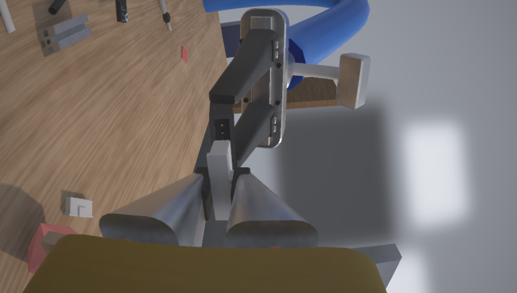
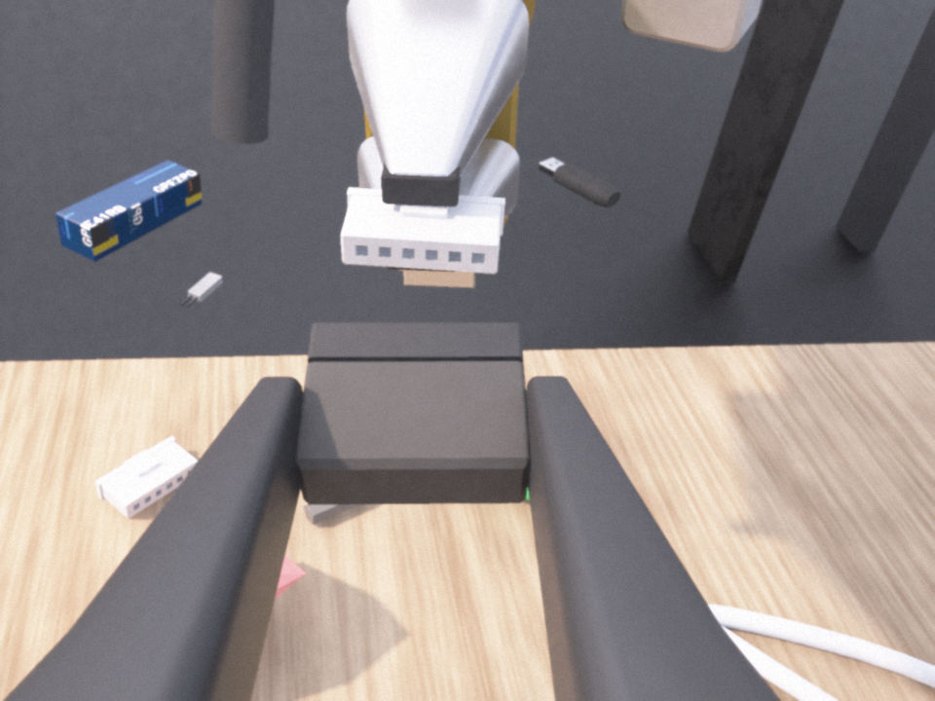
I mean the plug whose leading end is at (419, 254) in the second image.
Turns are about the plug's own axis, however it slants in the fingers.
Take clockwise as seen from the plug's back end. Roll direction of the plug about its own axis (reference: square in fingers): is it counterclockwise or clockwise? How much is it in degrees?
Counterclockwise, 2°
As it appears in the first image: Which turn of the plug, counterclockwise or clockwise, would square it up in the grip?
Clockwise
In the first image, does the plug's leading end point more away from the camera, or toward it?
Away
